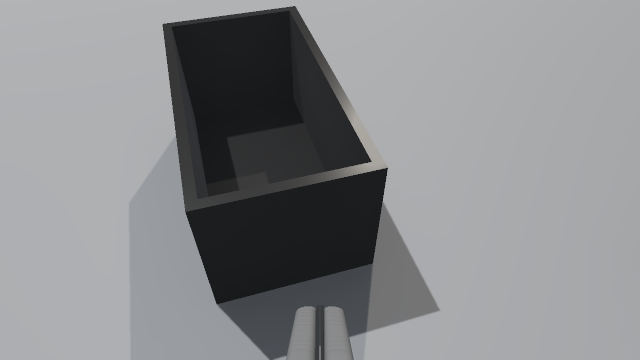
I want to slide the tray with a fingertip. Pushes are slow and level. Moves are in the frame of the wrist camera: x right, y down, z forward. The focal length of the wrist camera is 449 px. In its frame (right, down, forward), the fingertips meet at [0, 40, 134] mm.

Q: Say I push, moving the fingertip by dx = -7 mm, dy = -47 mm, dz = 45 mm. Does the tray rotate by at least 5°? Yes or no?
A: Yes

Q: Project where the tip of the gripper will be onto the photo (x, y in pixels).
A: [301, 161]

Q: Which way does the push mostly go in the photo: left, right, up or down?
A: up

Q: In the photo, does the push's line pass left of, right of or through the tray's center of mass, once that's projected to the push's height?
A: Right of it

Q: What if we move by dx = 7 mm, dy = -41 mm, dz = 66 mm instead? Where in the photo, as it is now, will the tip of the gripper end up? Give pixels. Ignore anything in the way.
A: [335, 177]

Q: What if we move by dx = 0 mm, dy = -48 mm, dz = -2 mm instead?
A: [320, 152]

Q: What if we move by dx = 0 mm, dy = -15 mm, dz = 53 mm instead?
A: [320, 240]

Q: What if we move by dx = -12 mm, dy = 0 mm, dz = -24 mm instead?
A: [272, 342]

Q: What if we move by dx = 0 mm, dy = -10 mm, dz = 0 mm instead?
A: [319, 281]

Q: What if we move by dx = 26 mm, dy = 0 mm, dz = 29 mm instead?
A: [391, 290]
